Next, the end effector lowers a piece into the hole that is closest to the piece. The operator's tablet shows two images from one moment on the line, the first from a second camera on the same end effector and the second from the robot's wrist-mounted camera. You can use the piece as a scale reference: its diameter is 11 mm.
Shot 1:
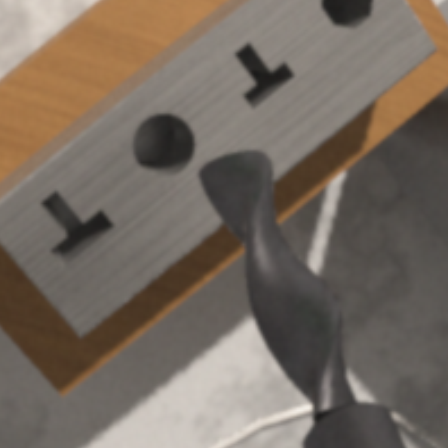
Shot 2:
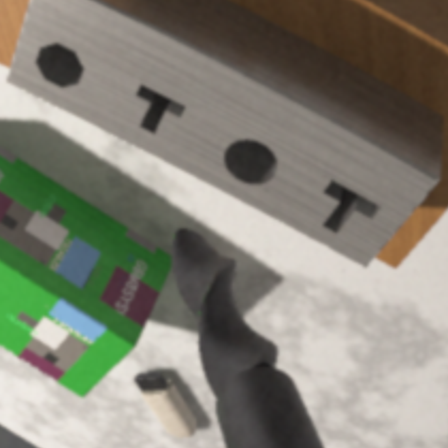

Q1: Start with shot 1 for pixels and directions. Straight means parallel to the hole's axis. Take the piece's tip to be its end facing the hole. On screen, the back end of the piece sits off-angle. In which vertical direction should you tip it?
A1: Up
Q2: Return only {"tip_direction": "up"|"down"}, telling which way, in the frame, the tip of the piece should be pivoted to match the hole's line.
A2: {"tip_direction": "down"}
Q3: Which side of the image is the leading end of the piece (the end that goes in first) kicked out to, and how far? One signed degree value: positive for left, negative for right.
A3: 5°
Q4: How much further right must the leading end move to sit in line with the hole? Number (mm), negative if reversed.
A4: -4.7
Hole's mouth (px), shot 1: [164, 145]
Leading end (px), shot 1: [233, 165]
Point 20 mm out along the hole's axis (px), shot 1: [185, 158]
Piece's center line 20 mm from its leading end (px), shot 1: [274, 259]
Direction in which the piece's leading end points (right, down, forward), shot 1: [-0.18, -0.71, 0.68]
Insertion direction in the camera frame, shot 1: [-0.11, -0.25, 0.96]
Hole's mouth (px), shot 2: [250, 162]
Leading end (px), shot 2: [197, 249]
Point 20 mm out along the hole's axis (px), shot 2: [227, 223]
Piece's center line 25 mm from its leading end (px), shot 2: [224, 316]
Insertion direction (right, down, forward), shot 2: [0.42, -0.64, 0.65]
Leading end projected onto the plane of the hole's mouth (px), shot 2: [238, 145]
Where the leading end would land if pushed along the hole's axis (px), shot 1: [189, 142]
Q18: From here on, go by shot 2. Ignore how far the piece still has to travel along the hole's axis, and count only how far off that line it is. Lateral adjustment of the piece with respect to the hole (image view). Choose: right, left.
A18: Right
